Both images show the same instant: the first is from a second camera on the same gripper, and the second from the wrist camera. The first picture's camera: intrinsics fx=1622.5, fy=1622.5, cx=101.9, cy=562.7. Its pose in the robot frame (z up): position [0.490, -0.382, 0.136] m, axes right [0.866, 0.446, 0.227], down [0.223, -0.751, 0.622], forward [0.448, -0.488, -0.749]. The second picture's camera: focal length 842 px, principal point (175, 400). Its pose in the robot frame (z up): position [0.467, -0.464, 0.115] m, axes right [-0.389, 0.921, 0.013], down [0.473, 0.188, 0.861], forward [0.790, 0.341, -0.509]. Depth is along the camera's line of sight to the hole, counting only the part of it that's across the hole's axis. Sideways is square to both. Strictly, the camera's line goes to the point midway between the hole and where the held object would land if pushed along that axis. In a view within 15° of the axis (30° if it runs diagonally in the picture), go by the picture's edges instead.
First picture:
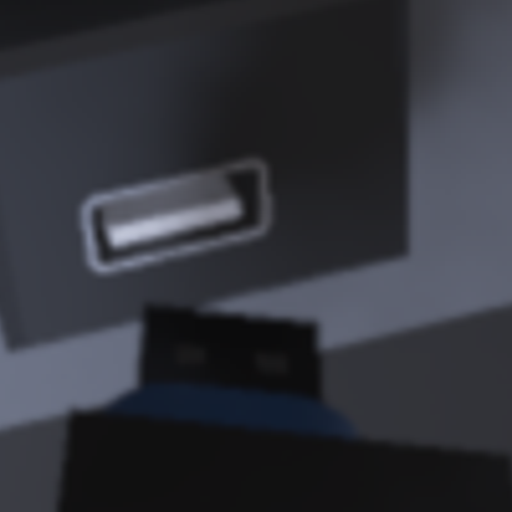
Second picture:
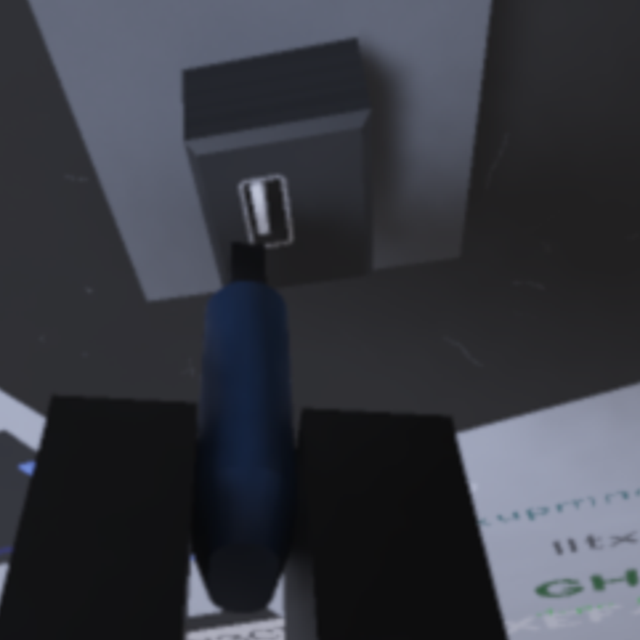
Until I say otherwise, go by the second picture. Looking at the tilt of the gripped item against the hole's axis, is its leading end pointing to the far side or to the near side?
Far side
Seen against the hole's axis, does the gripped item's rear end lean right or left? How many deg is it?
2 degrees left
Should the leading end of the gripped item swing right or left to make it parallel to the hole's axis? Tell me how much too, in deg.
2 degrees left
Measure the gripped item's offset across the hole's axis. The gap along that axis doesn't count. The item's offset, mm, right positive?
-3.7 mm
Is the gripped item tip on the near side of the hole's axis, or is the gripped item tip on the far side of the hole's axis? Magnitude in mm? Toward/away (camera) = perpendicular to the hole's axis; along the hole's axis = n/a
0.5 mm to the far side
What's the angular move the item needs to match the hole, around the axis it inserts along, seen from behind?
12 degrees counterclockwise
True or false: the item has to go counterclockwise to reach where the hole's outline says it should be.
True.
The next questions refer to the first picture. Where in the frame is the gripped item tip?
(227, 337)
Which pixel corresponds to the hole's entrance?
(177, 216)
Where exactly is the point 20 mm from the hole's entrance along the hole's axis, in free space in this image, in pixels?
(261, 363)
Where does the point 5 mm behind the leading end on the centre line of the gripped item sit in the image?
(226, 380)
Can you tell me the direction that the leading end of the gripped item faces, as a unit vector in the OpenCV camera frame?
[0.06, -0.68, 0.73]
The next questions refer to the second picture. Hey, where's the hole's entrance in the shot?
(267, 213)
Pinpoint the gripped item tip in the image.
(244, 280)
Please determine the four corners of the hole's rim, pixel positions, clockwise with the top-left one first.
(241, 183), (281, 176), (290, 241), (254, 246)
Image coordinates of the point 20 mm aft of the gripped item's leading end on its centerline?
(243, 381)
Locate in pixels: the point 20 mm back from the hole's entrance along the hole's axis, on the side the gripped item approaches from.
(278, 332)
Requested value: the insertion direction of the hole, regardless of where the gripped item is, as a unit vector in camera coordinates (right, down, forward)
[-0.01, -0.86, 0.51]
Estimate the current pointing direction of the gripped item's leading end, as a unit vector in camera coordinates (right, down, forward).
[0.06, -0.68, 0.73]
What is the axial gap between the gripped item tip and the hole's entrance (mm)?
10.9
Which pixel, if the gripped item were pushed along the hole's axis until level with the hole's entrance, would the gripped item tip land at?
(240, 218)
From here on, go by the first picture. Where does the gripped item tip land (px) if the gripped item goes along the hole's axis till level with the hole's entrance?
(185, 260)
